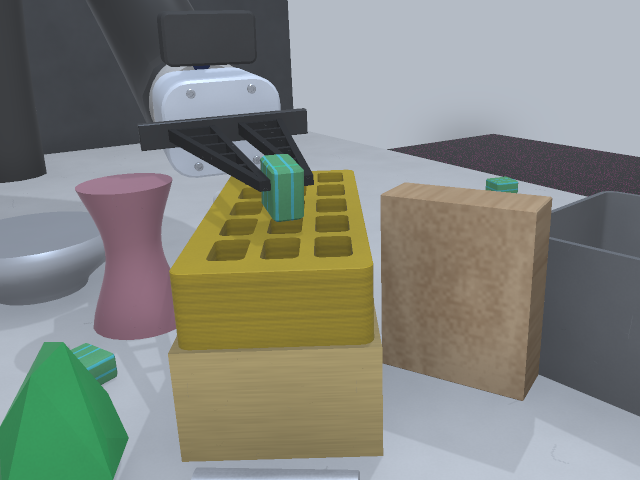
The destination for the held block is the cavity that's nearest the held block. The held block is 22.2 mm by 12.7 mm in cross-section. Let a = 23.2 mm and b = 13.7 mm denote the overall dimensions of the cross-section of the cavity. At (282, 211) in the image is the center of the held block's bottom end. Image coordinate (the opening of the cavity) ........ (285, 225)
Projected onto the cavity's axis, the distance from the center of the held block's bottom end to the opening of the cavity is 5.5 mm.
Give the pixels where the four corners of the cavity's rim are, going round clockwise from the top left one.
(271, 217), (303, 216), (301, 233), (266, 234)
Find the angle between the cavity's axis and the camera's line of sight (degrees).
73 deg
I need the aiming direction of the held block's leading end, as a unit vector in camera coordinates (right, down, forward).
[-0.01, 0.91, 0.42]
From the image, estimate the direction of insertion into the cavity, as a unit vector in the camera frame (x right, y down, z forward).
[0.04, 0.95, 0.31]
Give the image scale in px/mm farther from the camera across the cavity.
0.7
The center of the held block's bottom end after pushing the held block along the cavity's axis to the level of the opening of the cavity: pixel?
(283, 224)
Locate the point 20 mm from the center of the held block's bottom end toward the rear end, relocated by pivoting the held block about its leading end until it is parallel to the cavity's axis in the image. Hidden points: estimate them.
(279, 162)
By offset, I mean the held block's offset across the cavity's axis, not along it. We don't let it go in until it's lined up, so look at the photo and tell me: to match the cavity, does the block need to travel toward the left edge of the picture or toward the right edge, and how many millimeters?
Toward the right edge, 1.0 mm
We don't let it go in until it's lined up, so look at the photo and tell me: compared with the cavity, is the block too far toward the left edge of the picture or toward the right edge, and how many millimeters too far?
Toward the left edge, 1.0 mm
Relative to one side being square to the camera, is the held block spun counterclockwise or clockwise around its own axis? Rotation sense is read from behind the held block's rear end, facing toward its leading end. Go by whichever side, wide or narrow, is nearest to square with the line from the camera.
Counterclockwise
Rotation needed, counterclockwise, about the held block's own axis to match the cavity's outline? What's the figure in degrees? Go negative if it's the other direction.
-19
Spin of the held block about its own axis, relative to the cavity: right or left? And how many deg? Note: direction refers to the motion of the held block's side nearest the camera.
Right, 19 deg
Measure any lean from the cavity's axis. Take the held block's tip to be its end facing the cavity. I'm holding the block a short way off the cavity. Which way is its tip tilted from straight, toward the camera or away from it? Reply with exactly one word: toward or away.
away
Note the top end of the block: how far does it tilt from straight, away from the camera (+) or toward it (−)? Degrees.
-7°
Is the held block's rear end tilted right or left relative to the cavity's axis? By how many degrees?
Right, 2 deg
